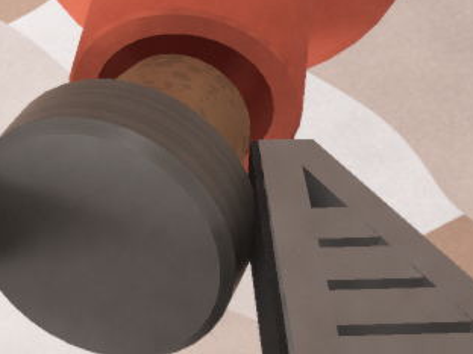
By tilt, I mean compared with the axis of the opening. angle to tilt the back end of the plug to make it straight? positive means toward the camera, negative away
-11°
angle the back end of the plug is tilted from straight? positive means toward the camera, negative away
+11°
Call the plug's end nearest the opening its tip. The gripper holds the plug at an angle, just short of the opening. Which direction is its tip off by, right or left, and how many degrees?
Right, 13 degrees
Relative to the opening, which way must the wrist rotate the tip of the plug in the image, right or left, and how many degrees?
Left, 13 degrees
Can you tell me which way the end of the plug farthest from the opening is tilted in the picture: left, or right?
Left
